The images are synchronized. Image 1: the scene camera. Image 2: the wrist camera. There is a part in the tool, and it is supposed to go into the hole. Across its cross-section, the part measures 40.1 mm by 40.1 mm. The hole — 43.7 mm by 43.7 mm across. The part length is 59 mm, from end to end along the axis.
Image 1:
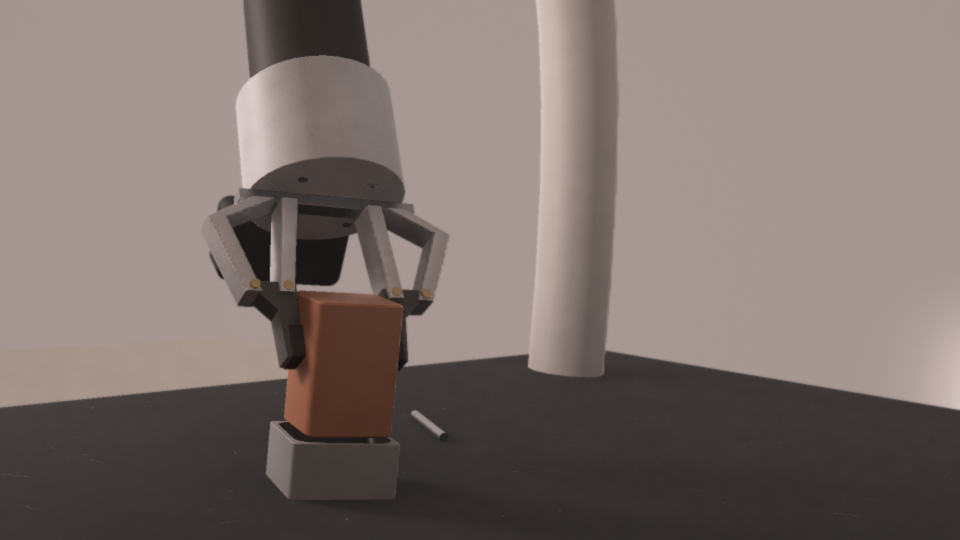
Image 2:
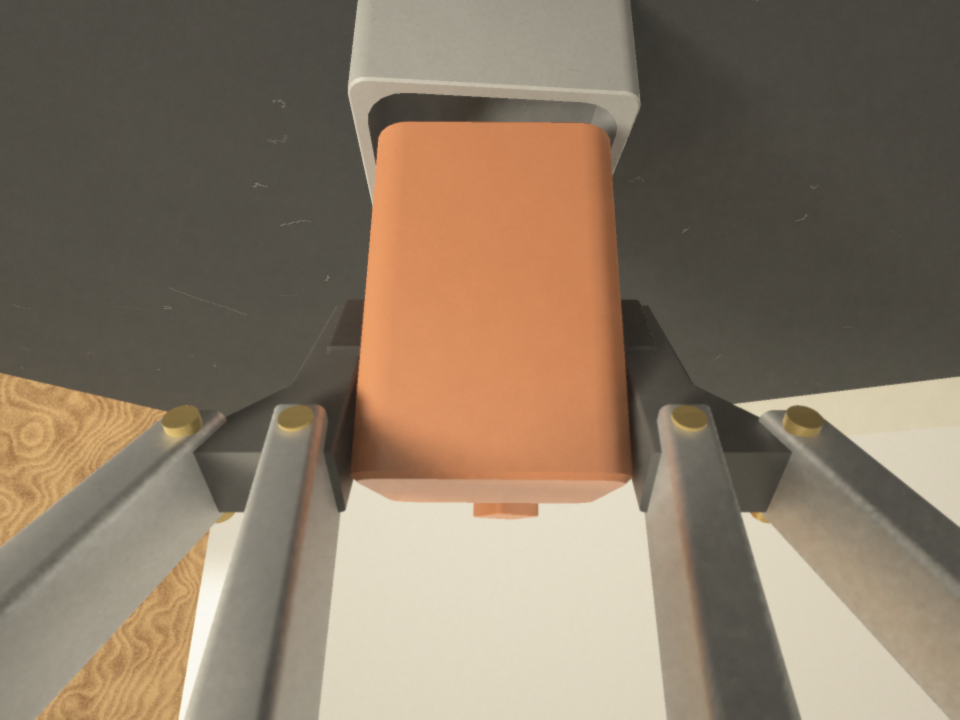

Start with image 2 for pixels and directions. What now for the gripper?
Twist the part 4° clockwise, as seen from its back end. Then push it straight in.
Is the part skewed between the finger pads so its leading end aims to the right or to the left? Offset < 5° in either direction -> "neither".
neither
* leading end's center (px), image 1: (336, 427)
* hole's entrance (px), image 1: (334, 432)
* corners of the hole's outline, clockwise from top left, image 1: (275, 421), (366, 423), (395, 443), (297, 442)
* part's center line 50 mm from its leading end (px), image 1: (347, 317)
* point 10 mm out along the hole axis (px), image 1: (336, 410)
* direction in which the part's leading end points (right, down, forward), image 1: [-0.10, 0.99, 0.08]
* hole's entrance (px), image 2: (488, 180)
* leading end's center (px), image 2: (493, 189)
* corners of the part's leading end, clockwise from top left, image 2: (379, 121), (608, 122), (577, 239), (410, 238)
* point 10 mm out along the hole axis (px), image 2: (488, 224)
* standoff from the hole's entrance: 2.0 mm
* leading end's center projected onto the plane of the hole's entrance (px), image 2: (494, 181)
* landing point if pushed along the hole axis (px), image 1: (336, 432)
